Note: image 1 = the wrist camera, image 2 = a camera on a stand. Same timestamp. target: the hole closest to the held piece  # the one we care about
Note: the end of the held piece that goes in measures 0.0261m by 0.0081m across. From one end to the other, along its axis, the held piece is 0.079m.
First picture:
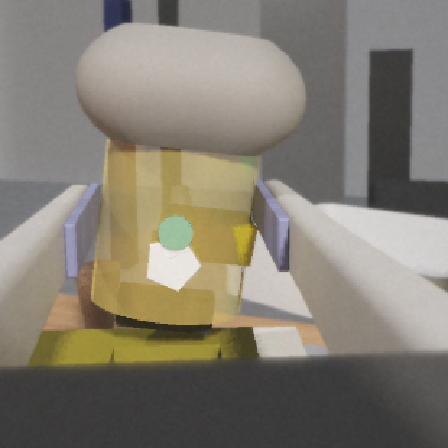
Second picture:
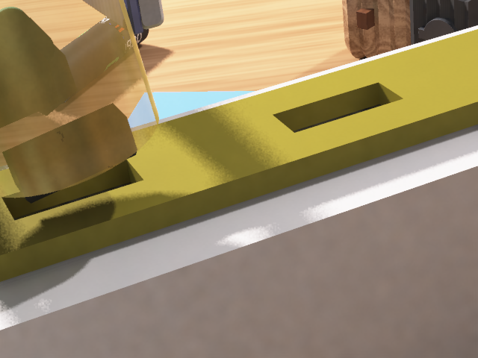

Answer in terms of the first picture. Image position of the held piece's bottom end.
[163, 325]
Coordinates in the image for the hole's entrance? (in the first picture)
[166, 355]
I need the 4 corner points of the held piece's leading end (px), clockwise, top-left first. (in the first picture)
[119, 315], [206, 323], [208, 334], [117, 326]
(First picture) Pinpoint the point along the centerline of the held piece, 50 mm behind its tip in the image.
[183, 145]
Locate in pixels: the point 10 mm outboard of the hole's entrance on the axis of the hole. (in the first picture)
[165, 319]
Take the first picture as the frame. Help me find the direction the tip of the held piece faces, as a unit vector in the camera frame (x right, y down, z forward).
[-0.12, 0.99, 0.08]
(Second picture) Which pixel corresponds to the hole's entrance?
[72, 188]
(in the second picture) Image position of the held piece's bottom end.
[78, 171]
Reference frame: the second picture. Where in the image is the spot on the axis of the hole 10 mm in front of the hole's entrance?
[64, 149]
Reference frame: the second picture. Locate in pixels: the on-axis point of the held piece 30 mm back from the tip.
[33, 50]
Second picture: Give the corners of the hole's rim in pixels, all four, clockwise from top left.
[1, 197], [126, 159], [143, 180], [14, 220]
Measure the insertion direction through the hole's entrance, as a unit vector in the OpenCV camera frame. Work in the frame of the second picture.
[0.11, 0.86, 0.49]
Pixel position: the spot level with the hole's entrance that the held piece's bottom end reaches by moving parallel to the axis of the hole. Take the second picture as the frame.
[83, 196]
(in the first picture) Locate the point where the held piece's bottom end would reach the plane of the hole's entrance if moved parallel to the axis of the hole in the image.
[163, 347]
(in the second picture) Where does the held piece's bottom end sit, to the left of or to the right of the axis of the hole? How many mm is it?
right, 2.0 mm
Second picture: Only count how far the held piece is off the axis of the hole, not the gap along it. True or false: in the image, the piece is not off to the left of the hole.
True
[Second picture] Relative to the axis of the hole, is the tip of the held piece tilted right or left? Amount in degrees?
right, 7 degrees
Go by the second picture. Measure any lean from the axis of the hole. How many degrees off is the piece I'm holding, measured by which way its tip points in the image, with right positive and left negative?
7°
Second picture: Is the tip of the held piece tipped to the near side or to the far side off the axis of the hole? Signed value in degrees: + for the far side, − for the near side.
3
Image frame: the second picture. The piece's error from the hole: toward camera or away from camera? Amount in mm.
Toward camera, 4.7 mm.
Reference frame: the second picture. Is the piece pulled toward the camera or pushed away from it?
pulled
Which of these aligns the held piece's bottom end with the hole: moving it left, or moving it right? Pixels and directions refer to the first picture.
right
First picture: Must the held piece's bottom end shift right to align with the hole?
yes
